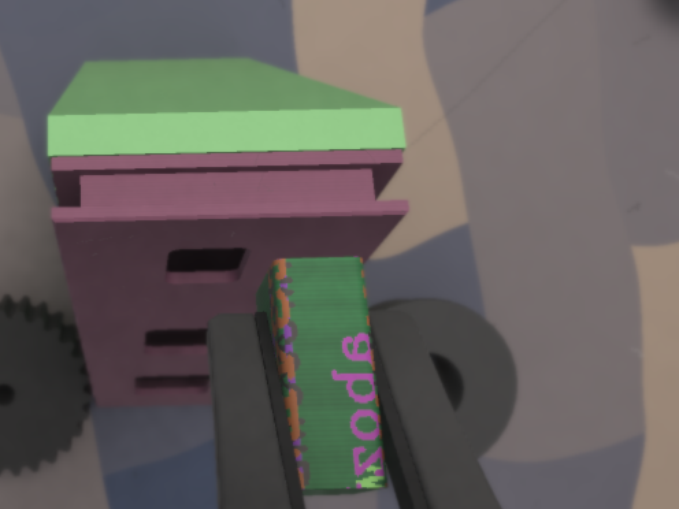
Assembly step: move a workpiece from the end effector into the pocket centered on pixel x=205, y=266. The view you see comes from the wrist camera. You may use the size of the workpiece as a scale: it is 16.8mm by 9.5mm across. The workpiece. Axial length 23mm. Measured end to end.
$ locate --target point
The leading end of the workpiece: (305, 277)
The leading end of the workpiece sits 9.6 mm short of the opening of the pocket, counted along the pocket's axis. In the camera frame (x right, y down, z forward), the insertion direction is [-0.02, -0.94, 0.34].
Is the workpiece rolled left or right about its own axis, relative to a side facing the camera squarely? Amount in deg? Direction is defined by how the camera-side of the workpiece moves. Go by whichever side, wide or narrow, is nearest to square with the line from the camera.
right, 11°

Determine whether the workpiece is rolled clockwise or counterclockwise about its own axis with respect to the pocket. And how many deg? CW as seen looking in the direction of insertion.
0°

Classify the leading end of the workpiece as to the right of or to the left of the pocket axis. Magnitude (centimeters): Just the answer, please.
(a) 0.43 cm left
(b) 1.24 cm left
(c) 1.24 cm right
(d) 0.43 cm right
c

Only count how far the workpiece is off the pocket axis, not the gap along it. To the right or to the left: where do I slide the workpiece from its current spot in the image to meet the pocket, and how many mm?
To the left, 12.4 mm

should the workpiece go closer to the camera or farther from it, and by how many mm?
farther from the camera, 28.0 mm

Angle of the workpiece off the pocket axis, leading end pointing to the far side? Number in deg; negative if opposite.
0

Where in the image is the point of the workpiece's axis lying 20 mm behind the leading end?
(322, 461)

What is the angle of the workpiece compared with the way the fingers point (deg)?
35°

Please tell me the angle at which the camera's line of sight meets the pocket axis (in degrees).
75°

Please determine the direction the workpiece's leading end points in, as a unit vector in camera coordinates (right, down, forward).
[-0.02, -0.94, 0.34]

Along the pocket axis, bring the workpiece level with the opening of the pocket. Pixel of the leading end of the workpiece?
(298, 197)
